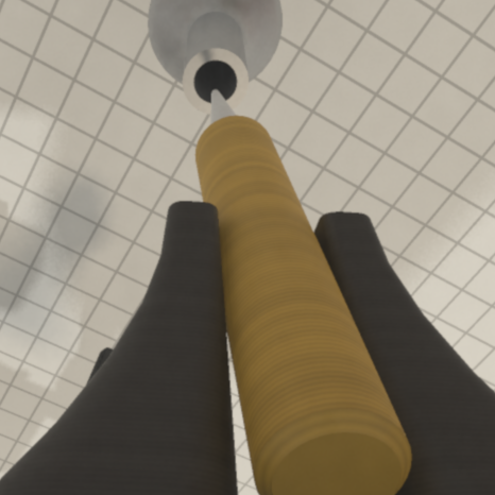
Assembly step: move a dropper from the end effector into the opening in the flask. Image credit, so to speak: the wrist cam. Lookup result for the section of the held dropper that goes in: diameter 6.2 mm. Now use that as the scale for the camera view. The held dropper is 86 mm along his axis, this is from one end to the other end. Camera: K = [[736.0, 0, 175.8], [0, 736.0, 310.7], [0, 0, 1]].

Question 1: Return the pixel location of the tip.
[215, 93]

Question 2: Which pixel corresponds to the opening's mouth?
[215, 82]

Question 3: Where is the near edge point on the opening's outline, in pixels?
[215, 60]

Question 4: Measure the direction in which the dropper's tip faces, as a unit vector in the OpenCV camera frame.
[-0.04, -0.54, 0.84]

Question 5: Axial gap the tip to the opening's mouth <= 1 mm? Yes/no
no

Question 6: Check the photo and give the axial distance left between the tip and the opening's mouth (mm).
5.8 mm

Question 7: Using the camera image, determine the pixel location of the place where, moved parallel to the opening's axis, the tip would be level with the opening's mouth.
[215, 82]

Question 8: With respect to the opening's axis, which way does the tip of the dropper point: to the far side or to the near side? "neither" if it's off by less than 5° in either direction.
neither

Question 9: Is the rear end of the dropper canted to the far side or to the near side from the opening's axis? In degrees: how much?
near side, 1°

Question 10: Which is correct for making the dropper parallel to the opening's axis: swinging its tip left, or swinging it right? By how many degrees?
right, 5°

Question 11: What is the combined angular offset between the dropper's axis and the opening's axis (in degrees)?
5°
